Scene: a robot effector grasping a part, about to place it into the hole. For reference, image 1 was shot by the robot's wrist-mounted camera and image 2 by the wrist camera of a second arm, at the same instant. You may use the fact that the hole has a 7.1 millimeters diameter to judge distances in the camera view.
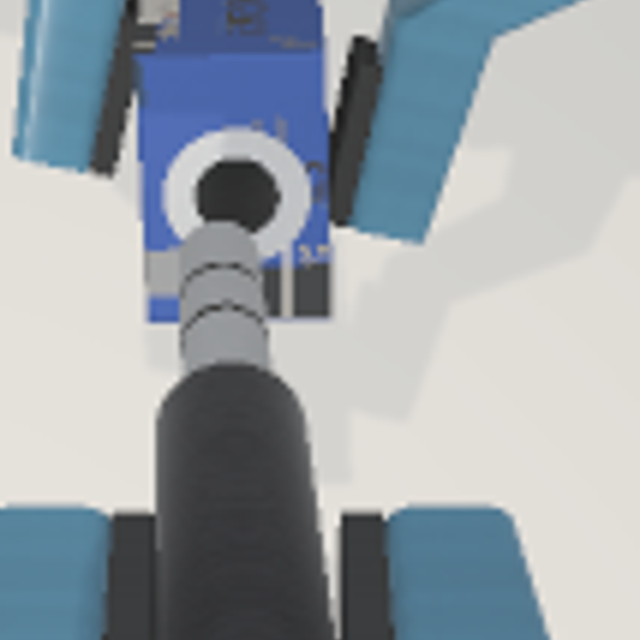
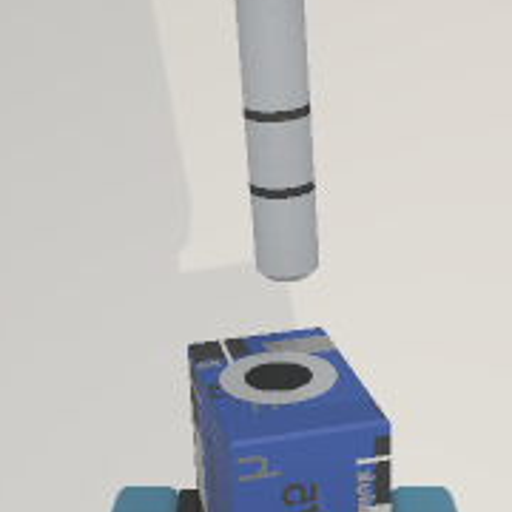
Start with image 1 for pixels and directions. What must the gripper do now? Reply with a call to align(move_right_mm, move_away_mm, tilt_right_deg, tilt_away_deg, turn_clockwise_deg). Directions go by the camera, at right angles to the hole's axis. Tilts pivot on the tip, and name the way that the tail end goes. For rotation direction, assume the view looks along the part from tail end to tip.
align(1.4, 0.0, -2, 2, 0)
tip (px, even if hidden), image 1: (218, 254)
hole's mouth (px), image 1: (237, 197)
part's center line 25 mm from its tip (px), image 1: (228, 397)
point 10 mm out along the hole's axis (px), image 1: (237, 247)
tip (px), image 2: (288, 273)
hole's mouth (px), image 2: (278, 376)
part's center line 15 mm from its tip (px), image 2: (278, 128)
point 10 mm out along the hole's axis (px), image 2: (274, 286)
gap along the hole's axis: 11 mm
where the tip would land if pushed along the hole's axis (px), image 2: (291, 374)
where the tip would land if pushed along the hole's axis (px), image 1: (219, 197)
